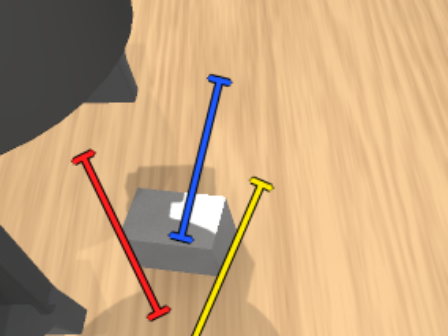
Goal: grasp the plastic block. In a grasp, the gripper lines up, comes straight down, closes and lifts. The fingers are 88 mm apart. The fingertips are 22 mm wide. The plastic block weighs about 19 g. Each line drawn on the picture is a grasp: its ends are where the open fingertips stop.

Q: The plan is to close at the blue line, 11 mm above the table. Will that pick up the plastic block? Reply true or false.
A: false
